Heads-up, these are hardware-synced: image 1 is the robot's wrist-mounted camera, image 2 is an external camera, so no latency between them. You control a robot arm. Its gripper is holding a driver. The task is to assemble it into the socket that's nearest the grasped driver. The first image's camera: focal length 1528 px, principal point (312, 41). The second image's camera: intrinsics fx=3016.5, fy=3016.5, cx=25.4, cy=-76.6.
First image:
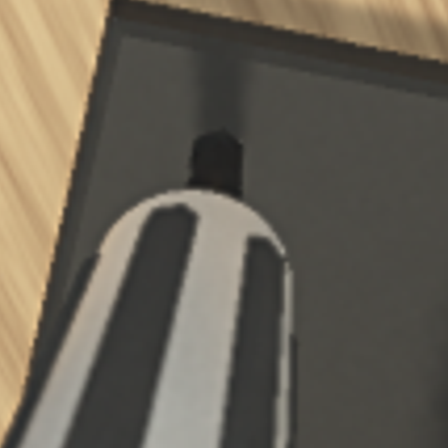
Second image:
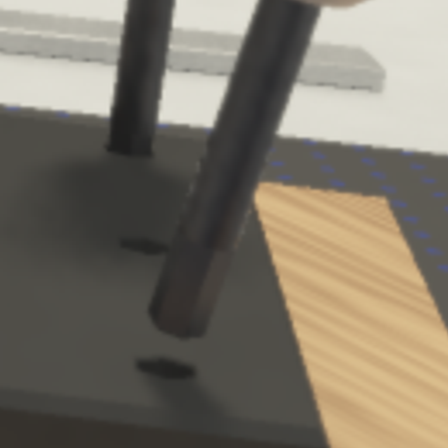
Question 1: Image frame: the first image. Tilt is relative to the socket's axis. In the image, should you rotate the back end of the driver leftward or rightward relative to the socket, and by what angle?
Rightward, 6.6°
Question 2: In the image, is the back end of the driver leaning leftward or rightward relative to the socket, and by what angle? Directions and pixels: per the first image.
Leftward, 6.6°
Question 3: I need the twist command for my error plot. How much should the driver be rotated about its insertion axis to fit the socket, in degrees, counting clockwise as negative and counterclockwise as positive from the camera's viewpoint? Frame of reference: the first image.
-13.8°
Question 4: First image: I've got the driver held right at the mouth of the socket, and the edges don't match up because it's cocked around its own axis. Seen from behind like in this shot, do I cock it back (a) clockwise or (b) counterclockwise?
a
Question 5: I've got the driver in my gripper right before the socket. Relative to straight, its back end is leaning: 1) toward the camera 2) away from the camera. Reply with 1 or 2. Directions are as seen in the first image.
1
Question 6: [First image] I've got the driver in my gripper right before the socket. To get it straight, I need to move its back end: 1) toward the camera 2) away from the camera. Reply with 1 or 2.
2
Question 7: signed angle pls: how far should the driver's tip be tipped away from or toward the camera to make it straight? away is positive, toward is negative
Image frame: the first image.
-9.1°
